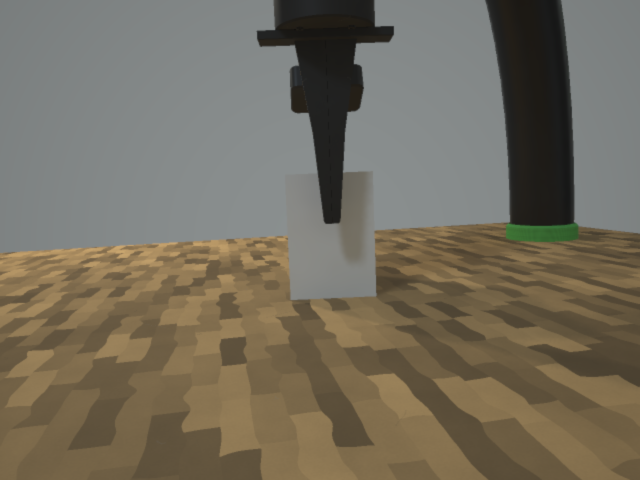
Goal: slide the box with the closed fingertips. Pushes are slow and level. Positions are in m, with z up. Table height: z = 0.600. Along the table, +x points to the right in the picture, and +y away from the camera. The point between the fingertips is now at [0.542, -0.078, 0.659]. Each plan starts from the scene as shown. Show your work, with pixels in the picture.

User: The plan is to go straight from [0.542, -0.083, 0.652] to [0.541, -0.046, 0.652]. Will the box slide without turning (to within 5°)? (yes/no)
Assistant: Center of mass: [328, 230]
Path: [333, 234] to [330, 229]
The line of the push goes through the center of mass.
That leaves almost no lever to turn it.
Answer: yes

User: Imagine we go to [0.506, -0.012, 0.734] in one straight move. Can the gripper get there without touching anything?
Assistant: Path of the gripper's tip: [332, 223] to [283, 127]
Height above the table: 0.059 m to 0.134 m
After 0.031 m, a finger hits the box at [306, 173].
Answer: No
